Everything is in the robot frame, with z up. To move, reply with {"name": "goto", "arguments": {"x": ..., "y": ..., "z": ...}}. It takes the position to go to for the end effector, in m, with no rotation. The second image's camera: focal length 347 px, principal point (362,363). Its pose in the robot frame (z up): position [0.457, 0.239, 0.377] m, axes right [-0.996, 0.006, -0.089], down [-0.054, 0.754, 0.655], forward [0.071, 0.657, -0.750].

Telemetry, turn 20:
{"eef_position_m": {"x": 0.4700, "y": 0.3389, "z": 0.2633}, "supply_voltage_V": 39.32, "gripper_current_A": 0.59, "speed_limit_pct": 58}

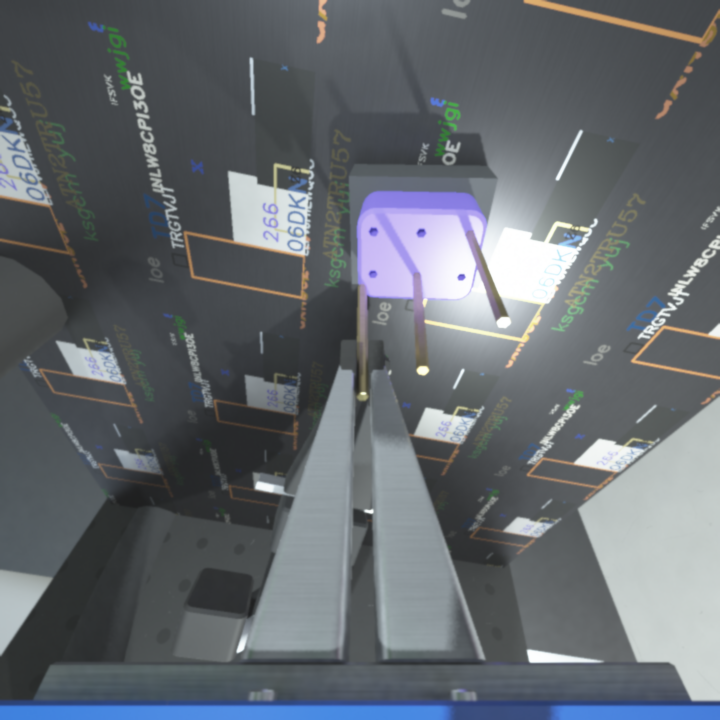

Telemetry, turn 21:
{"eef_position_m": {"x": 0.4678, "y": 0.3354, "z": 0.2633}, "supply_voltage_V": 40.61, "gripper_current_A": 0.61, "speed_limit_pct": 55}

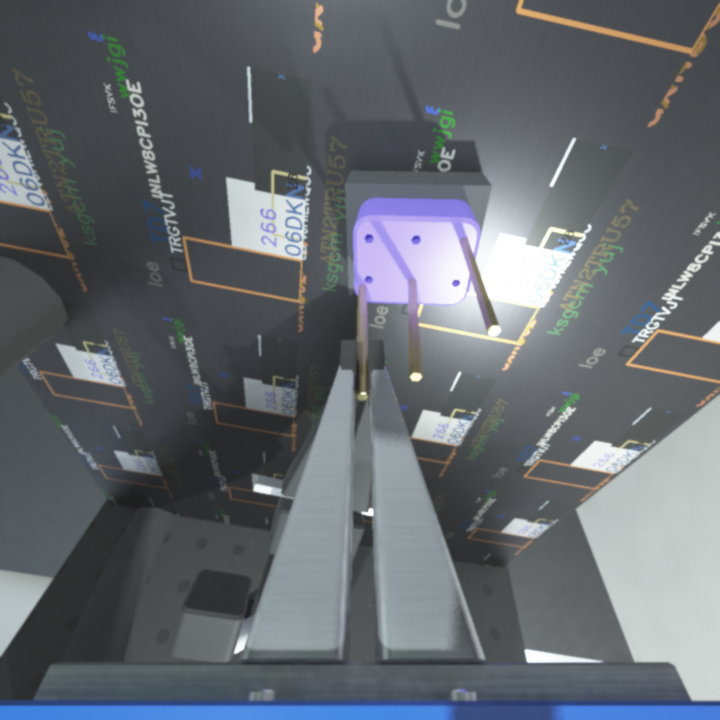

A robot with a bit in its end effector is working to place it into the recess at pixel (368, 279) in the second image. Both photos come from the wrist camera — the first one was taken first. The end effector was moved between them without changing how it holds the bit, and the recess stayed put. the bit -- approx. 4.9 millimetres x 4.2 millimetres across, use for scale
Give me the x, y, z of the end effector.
{"x": 0.4678, "y": 0.3354, "z": 0.2633}
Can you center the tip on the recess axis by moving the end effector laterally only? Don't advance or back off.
{"name": "goto", "arguments": {"x": 0.4643, "y": 0.3315, "z": 0.2633}}
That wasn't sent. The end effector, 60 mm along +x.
{"name": "goto", "arguments": {"x": 0.5278, "y": 0.3354, "z": 0.2633}}
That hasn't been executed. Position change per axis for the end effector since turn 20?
{"x": -0.0022, "y": -0.0035, "z": 0.0000}
